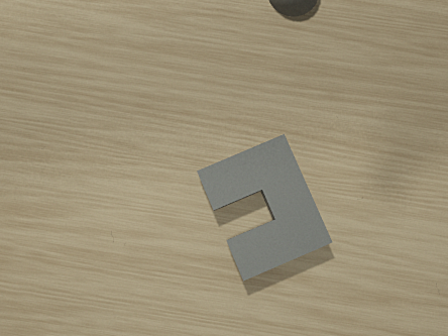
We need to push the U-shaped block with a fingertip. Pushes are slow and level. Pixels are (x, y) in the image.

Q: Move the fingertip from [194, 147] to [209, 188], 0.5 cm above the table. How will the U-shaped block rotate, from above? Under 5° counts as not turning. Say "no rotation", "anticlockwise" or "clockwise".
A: anticlockwise

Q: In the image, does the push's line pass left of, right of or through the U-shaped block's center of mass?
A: Left of it

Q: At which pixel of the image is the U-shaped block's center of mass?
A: [266, 205]

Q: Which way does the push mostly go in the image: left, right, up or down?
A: down
